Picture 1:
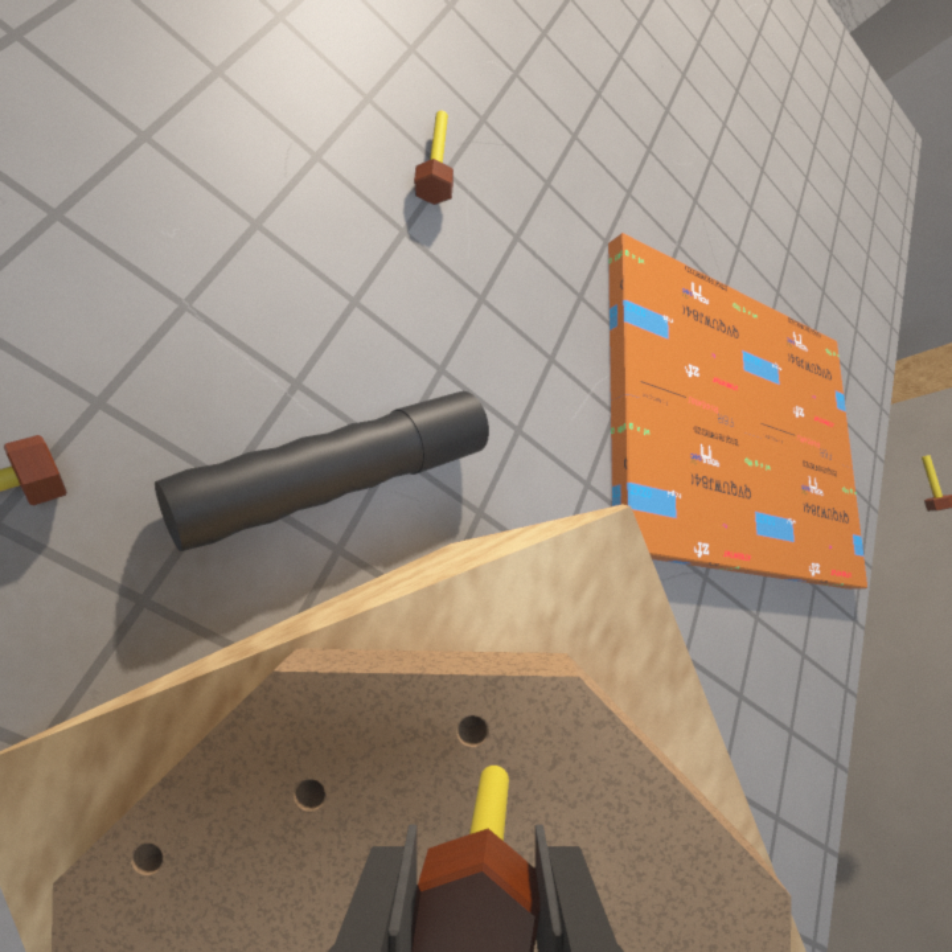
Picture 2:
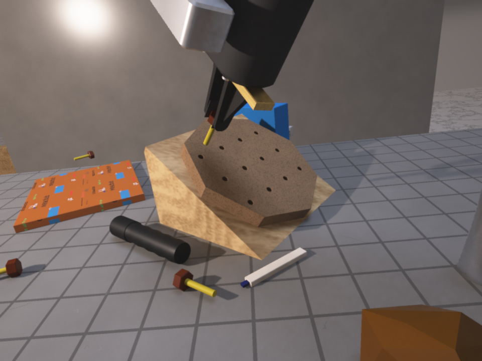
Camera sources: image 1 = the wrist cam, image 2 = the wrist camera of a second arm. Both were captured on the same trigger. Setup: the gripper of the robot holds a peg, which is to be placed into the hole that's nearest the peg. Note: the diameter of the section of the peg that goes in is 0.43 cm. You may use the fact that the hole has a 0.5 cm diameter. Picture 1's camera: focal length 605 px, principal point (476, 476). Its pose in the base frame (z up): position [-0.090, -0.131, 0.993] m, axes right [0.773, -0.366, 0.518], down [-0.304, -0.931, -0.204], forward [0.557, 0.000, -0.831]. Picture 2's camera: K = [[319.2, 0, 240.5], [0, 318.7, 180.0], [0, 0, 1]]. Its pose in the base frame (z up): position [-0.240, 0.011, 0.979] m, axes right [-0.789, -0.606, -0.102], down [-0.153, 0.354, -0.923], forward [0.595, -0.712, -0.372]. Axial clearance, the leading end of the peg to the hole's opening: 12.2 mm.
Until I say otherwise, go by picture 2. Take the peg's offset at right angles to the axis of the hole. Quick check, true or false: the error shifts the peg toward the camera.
False

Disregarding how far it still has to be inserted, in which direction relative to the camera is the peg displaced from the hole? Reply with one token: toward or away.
away

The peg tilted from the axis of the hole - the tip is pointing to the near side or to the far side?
far side

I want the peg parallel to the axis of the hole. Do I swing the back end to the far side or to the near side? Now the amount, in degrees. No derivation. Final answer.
5° to the far side

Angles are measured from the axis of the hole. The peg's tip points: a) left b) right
a
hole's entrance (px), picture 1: (472, 730)
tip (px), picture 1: (494, 780)
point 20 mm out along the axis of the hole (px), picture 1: (471, 792)
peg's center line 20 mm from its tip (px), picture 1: (482, 863)
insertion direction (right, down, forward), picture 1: [0.00, 0.00, 1.00]
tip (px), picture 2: (205, 143)
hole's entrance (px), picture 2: (201, 156)
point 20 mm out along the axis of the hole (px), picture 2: (207, 139)
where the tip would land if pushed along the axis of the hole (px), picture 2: (201, 154)
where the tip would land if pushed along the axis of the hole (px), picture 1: (492, 744)
